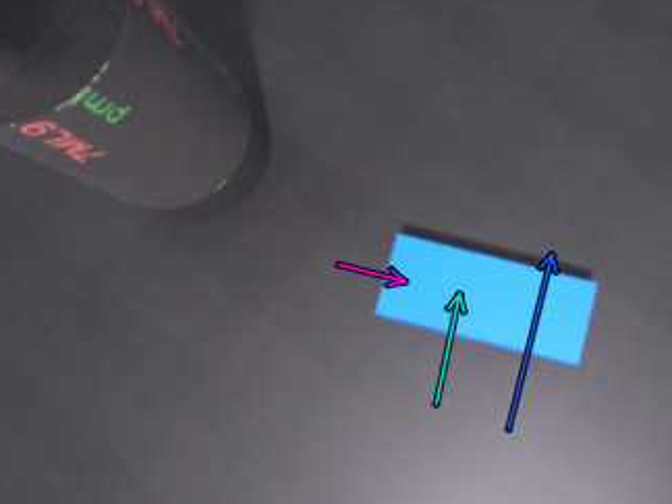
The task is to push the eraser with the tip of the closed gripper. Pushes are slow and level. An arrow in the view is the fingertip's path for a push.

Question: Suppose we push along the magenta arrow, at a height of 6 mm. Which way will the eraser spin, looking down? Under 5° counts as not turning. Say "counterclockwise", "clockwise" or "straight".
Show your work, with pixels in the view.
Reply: The push goes from (338, 264) to (405, 281).
In the view, it goes mostly right.
The center of mass is at (487, 300).
The push's line passes through the center of mass.
Pushing right, through the center of mass, slides it with almost no turn.
Answer: straight
